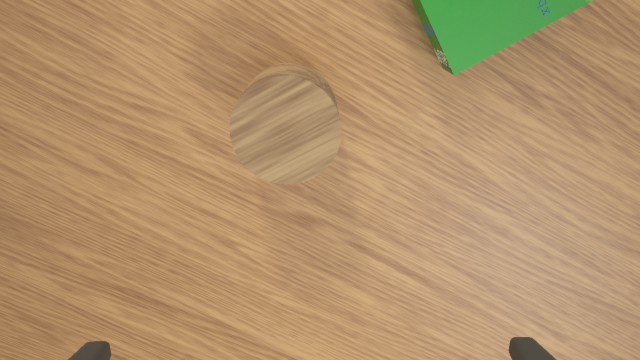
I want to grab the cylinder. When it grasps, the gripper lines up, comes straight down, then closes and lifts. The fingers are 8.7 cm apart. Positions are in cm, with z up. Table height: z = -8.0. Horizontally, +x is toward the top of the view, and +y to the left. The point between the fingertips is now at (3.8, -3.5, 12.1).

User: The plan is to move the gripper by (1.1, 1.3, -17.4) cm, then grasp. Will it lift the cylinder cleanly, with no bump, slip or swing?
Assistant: Yes
